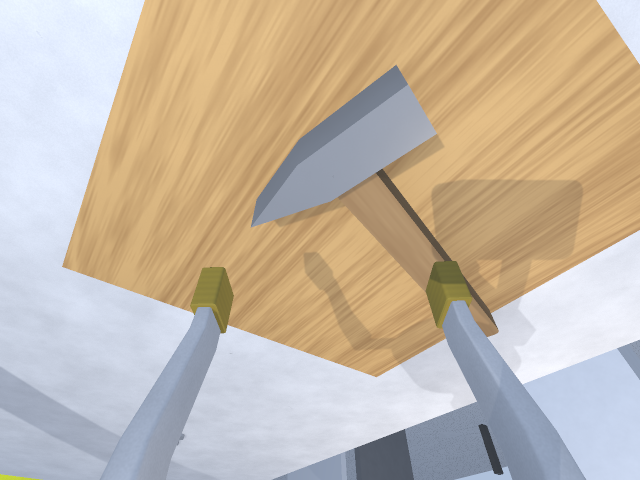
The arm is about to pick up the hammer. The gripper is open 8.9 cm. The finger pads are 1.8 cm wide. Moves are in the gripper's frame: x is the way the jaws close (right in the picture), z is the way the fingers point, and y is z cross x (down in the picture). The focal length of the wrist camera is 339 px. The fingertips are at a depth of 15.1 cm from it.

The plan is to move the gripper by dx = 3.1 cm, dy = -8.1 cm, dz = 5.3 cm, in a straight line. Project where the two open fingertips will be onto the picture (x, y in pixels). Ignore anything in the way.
[290, 46] and [514, 39]

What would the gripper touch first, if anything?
Nothing

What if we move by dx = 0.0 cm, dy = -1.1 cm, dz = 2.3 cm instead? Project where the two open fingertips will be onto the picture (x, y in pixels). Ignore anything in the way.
[234, 229] and [421, 224]

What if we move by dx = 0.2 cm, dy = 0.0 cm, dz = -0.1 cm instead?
[235, 283] and [435, 278]
